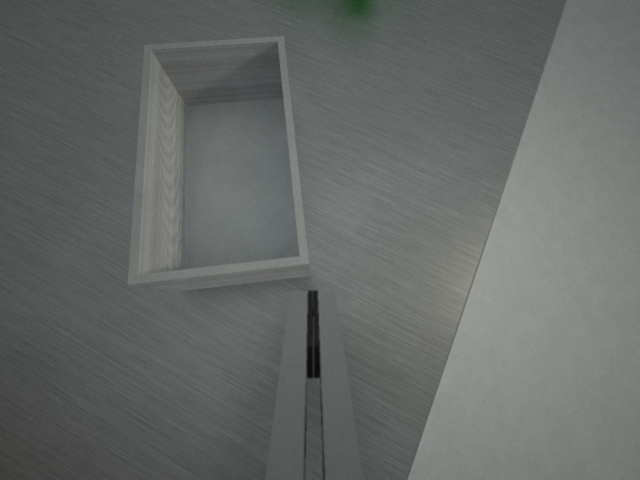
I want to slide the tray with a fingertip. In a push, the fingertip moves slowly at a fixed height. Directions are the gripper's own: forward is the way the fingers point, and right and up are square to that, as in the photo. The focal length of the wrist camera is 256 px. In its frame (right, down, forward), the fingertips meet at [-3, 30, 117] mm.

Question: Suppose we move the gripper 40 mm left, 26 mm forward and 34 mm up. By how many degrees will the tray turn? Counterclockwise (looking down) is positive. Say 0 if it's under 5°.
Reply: -8

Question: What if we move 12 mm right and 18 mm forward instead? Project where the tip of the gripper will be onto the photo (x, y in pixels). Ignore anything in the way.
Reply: [335, 283]

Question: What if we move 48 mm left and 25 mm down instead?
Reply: [215, 347]

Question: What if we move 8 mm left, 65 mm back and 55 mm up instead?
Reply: [252, 276]
